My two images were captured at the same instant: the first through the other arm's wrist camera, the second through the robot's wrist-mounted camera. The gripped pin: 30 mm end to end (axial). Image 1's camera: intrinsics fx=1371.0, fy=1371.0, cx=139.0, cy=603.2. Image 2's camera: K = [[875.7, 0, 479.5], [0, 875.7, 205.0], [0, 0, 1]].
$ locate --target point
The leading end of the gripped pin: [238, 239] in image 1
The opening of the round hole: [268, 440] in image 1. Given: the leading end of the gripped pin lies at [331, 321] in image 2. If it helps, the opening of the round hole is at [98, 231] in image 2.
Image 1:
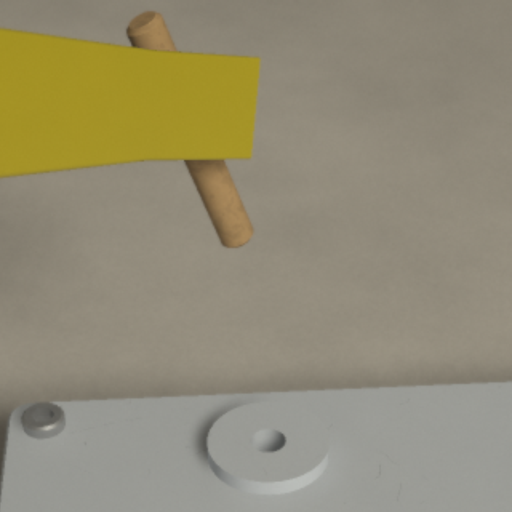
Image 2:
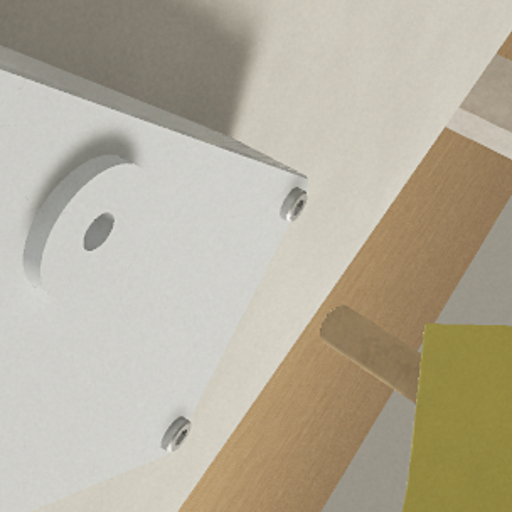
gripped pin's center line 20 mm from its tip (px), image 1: [177, 99]
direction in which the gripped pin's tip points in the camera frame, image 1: [0.40, 0.61, 0.68]
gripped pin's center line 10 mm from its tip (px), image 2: [404, 369]
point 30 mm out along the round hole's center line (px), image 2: [329, 358]
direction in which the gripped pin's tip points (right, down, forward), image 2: [-0.78, -0.40, 0.48]
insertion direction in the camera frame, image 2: [-0.88, -0.44, 0.15]
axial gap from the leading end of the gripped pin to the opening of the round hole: 29.3 mm
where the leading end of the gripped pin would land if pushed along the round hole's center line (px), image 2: [98, 195]
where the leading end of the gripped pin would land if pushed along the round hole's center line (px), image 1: [241, 422]

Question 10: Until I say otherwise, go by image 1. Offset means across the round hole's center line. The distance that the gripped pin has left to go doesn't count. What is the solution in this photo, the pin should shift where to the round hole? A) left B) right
B

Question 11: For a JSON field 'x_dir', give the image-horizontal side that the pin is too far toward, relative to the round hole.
left

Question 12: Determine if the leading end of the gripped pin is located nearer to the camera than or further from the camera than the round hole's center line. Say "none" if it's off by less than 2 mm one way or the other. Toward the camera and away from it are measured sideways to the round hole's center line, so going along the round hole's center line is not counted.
further

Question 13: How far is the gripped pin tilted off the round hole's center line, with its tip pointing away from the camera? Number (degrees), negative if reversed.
1

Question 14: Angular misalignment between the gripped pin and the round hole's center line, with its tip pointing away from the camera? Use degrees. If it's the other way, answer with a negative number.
1

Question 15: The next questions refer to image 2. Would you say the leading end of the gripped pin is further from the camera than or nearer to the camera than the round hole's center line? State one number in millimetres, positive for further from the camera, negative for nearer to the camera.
-4.2
